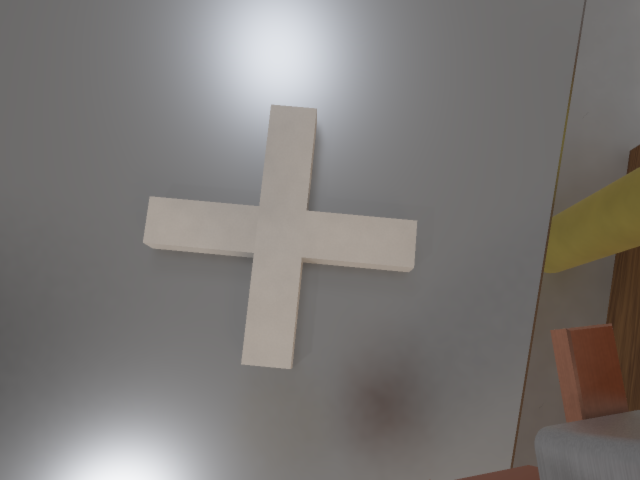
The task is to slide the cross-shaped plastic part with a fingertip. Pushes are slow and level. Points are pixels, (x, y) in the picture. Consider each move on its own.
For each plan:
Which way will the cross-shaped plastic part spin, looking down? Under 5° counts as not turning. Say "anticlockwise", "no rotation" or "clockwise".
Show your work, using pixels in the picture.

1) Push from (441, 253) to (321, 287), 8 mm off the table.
Center of mass: (281, 234)
Looking along the push, its line passes 37 mm left of the center of mass.
Pushing on the left turns it clockwise.
Answer: clockwise

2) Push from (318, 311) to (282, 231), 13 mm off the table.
Center of mass: (281, 234)
Looking along the push, its line passes 1 mm right of the center of mass.
That leaves almost no lever to turn it.
Answer: no rotation

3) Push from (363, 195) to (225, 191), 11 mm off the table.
Center of mass: (281, 234)
Looking along the push, its line passes 26 mm right of the center of mass.
Pushing on the right turns it counterclockwise.
Answer: anticlockwise
